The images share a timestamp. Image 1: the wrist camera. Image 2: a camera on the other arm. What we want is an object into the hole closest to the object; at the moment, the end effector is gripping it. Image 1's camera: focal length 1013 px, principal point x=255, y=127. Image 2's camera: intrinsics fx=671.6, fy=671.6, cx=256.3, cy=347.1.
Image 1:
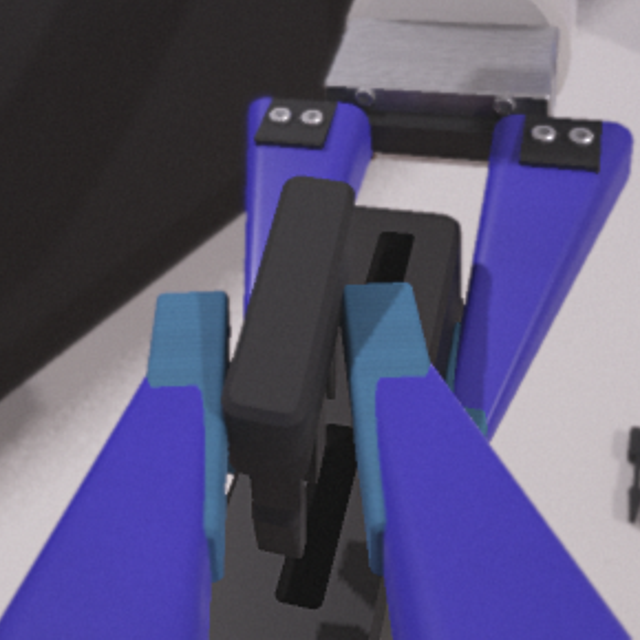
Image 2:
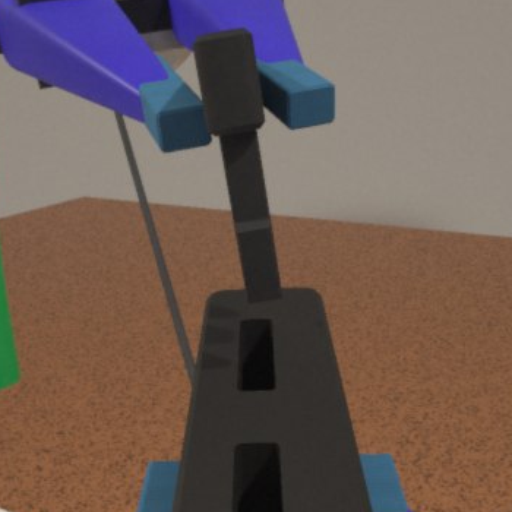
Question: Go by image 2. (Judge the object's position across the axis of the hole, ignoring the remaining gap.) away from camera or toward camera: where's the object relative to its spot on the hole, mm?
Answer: away from camera, 1.7 mm
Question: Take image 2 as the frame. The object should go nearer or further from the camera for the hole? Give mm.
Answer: Nearer, 1.7 mm.
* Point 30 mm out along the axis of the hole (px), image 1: x=302, y=380
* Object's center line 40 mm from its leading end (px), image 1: x=294, y=297
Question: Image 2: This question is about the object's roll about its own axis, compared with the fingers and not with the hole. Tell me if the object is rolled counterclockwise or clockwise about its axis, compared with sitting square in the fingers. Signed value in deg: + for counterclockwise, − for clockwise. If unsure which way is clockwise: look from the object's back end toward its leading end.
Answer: -15
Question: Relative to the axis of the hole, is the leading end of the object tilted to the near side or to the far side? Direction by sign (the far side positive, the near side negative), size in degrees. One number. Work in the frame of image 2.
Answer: -7
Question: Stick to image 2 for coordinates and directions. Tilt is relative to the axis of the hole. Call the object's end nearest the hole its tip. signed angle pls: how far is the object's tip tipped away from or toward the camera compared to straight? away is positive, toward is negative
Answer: -7°
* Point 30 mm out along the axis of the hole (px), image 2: x=249, y=202
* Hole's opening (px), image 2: x=256, y=351
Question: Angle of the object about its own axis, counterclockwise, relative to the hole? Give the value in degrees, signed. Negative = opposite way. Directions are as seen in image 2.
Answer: +2
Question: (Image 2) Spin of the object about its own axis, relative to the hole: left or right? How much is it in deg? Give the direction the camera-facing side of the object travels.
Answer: Right, 2°
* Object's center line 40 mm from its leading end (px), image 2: x=225, y=60
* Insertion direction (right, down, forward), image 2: [0.04, 0.89, 0.45]
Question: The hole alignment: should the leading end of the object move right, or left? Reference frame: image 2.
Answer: Left
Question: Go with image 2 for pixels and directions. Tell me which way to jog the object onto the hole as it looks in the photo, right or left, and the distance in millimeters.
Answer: Left, 1.7 millimeters
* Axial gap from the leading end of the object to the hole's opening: 14.0 mm
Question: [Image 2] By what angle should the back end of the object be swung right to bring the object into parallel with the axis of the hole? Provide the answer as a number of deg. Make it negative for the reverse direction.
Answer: +7
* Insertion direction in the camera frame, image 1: [0.13, 0.80, 0.58]
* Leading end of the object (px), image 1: x=299, y=461
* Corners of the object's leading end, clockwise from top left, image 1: x=298, y=375, x=338, y=382, x=301, y=559, x=256, y=549
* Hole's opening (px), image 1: x=322, y=509
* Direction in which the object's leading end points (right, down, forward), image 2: [0.16, 0.93, 0.33]
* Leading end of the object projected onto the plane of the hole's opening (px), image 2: x=264, y=347
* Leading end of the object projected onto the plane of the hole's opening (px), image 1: x=309, y=517
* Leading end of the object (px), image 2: x=262, y=282
